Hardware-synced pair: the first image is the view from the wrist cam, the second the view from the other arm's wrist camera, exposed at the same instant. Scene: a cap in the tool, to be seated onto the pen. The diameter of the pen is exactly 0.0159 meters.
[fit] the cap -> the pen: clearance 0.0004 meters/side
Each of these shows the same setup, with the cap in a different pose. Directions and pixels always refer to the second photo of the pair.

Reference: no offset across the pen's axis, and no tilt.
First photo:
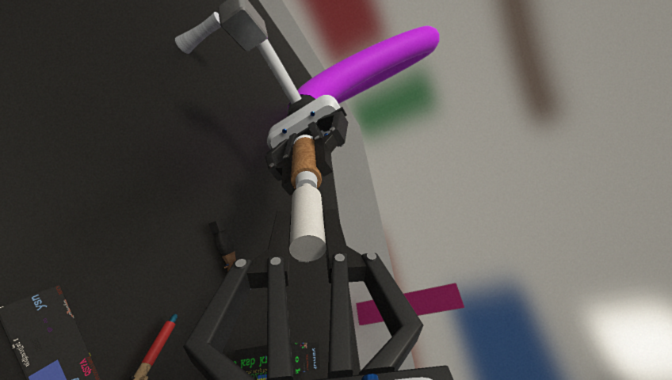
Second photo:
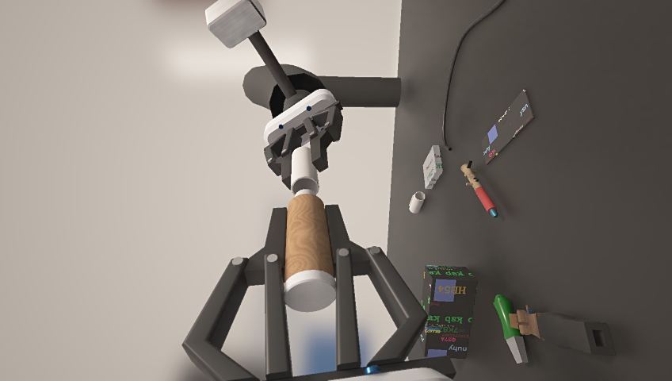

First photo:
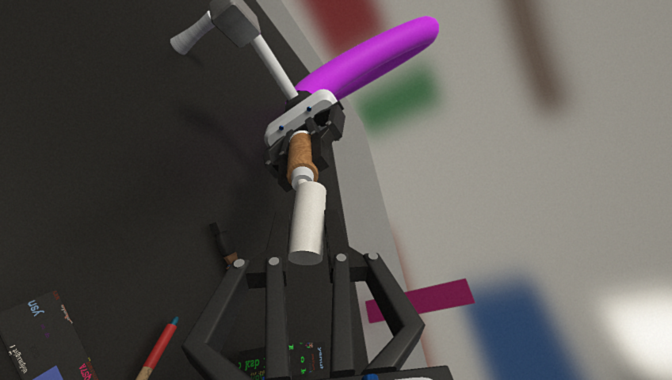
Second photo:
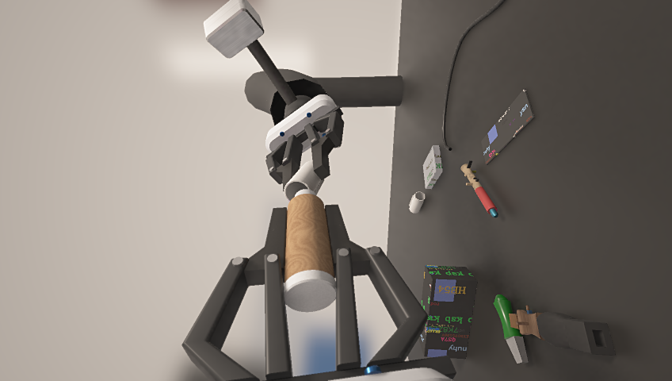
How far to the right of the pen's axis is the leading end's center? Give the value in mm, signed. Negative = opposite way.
-5.3

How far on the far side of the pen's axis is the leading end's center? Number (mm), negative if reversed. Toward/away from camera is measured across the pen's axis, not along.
2.6

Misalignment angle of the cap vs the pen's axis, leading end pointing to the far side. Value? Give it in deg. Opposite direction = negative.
-12

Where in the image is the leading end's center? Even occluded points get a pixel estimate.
x=297, y=193

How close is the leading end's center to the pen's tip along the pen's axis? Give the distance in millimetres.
3.2 mm

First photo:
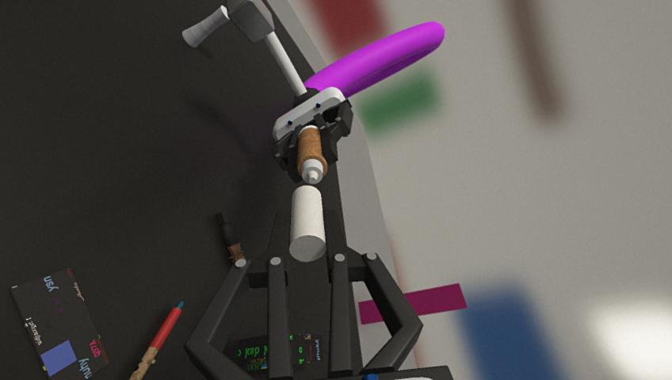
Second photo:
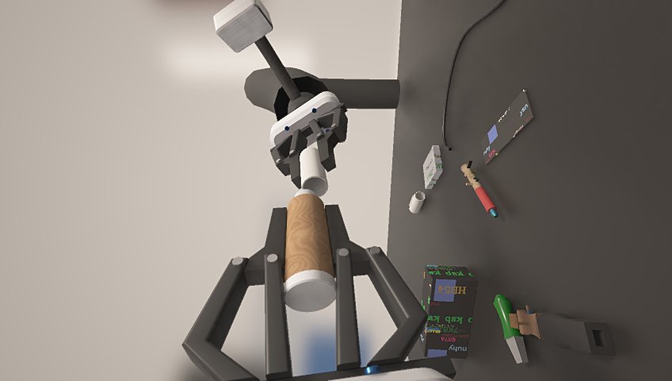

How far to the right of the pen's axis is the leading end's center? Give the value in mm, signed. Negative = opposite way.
6.9

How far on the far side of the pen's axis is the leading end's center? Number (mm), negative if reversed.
3.6

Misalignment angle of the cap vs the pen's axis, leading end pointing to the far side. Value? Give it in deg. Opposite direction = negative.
0

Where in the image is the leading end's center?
x=315, y=187

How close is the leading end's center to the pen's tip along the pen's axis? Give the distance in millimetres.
10.6 mm

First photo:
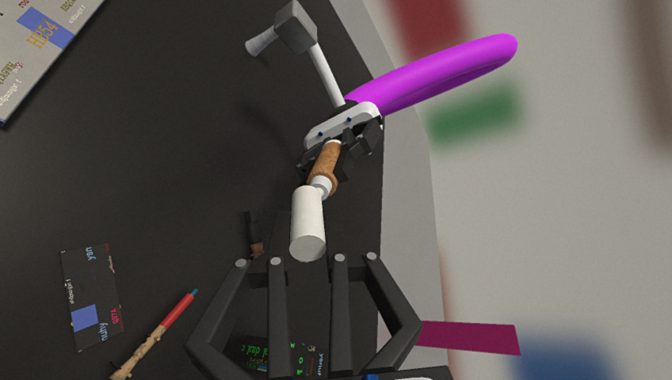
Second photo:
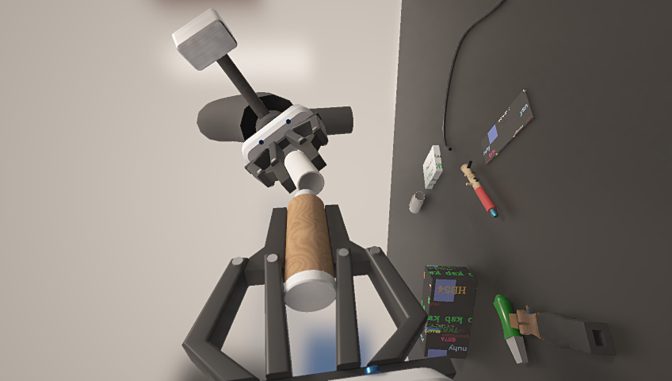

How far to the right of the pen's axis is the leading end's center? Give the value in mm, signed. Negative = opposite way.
4.1

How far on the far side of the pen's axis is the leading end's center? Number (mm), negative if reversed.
-4.2

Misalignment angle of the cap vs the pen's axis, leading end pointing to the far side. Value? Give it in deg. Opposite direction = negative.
-8

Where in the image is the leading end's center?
x=311, y=184

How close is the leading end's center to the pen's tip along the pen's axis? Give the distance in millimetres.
2.9 mm

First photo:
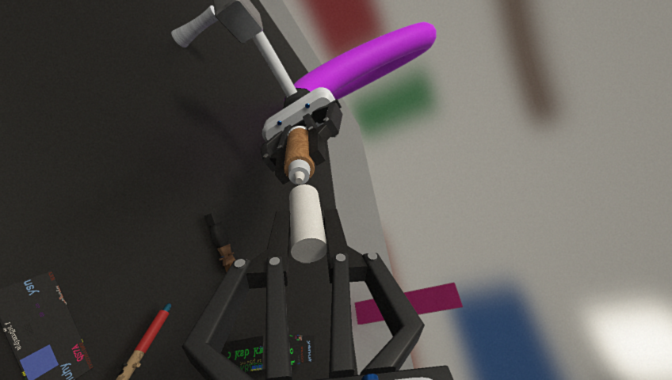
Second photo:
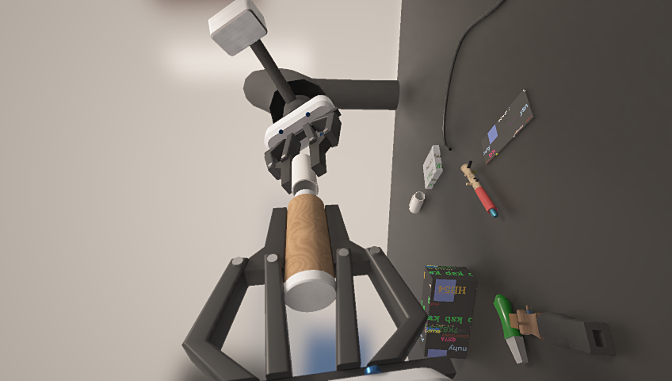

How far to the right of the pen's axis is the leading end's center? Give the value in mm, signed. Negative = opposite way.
0.0

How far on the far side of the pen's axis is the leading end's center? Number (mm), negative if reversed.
6.0

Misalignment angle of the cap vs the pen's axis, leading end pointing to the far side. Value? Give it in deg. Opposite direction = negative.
-4

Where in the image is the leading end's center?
x=305, y=190

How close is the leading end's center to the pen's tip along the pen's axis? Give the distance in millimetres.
10.8 mm
